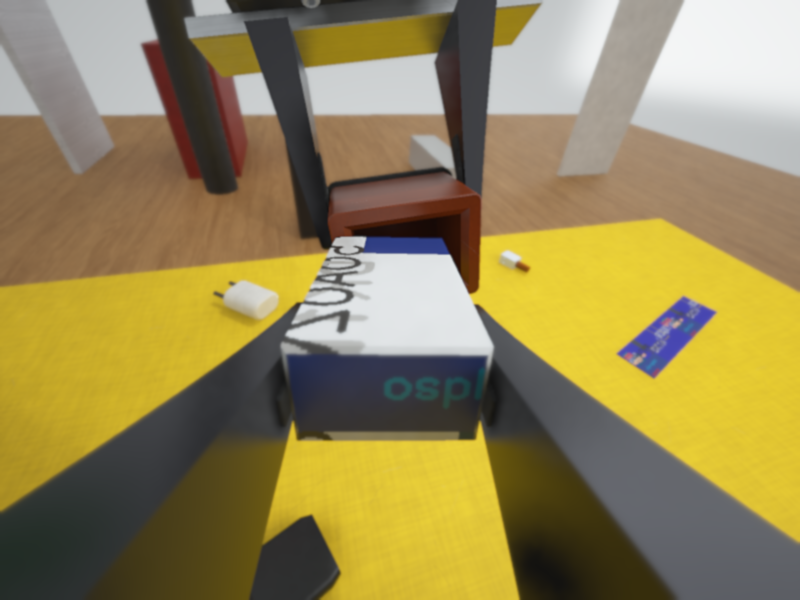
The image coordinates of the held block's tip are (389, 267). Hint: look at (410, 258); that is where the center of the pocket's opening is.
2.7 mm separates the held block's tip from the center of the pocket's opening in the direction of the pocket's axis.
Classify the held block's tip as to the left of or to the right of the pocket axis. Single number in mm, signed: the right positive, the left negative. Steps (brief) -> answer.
Leading end at (389, 267), pocket at (410, 258)
Gap along the axis ≈ 2.7 mm
Pushed straight in, it lands at (388, 264)
Its miss has a component of 23.5 px to the left
Scale that way ≈ 3.17 px/mm
Offset = 23.5 / 3.17 = 7.4 mm
Answer: -7.4
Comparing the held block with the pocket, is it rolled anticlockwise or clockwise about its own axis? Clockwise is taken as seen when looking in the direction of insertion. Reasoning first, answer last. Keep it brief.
Across its leading end, its midline runs from (341, 267) to (436, 268)
Matched to the pocket, that would run from (342, 273) to (436, 262)
So it's rolled about 8° clockwise
Answer: clockwise
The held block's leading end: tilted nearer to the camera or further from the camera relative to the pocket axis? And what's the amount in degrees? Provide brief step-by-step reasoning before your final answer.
If it were straight, the held block would be seen about 26° from end-on
It's seen about 21° from end-on
Its tail end leans 26 - 21 = 5° nearer to the camera, so its leading end points further from the camera
Answer: 5 degrees further
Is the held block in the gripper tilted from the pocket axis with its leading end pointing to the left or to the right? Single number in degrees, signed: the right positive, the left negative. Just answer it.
6
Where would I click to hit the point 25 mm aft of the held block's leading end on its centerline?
(388, 305)
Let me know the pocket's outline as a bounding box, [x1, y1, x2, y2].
[351, 215, 463, 297]
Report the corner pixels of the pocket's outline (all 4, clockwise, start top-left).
(351, 232), (462, 215), (463, 281), (363, 297)
